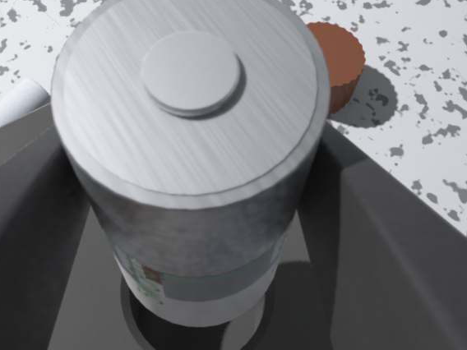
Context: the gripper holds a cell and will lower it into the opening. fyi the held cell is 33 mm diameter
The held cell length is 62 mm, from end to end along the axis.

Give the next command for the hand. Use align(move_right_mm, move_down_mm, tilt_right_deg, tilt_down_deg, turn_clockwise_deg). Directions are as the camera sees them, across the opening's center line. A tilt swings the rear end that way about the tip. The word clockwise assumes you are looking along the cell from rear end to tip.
align(0.1, 1.2, 2, -1, 0)

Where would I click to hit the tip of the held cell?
[199, 239]

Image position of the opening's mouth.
[198, 285]

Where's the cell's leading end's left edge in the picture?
[119, 240]

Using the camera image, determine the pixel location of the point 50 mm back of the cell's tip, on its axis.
[192, 120]

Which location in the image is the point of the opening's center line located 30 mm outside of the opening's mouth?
[199, 246]

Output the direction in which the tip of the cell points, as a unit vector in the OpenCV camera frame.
[0.01, 0.58, 0.81]

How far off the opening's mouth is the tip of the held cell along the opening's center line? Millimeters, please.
Can't tell exactly from nearly end-on: about 26 to 42 mm. A side view would help.

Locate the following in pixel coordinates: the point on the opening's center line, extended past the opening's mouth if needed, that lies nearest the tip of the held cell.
[199, 245]

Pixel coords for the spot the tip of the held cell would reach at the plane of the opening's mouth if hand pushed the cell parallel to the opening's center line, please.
[197, 280]

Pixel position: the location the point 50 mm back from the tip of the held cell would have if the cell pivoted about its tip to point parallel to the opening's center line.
[204, 116]
